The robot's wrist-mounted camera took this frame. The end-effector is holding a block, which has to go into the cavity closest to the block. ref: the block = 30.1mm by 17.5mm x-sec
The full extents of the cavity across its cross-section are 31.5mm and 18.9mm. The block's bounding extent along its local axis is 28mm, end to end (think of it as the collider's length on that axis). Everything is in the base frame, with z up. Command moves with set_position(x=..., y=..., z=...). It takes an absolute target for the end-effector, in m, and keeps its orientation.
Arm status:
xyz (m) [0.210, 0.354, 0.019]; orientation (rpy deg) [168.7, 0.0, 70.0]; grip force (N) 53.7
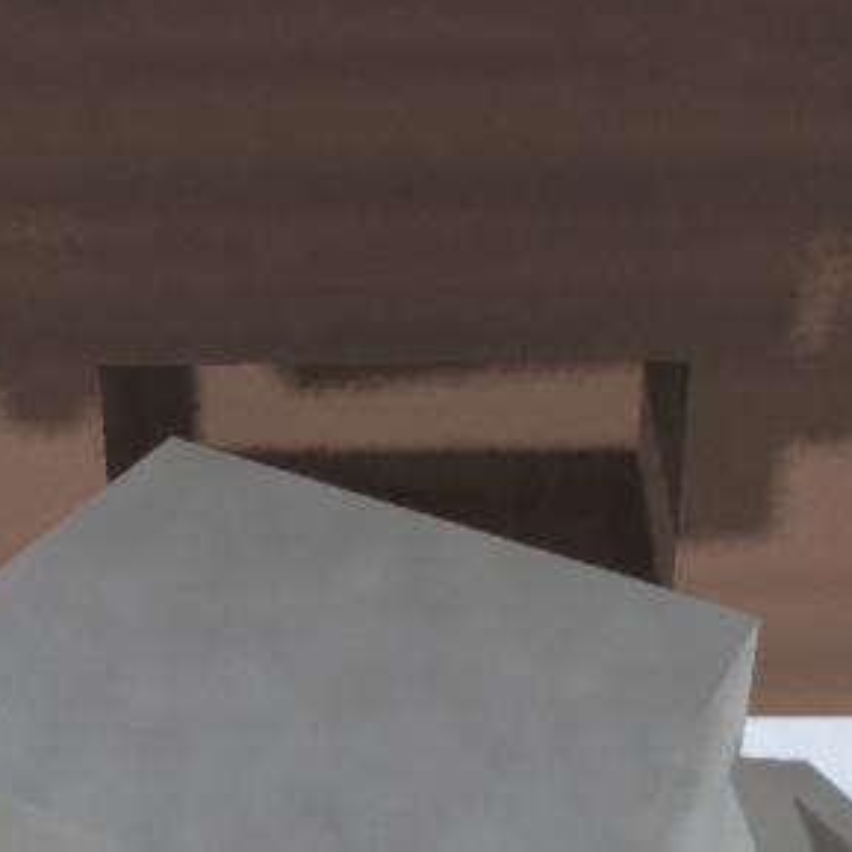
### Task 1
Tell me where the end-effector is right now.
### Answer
[0.210, 0.354, 0.019]
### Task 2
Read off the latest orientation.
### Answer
[168.7, 0.0, 70.0]
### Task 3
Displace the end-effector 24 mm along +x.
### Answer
set_position(x=0.234, y=0.354, z=0.019)
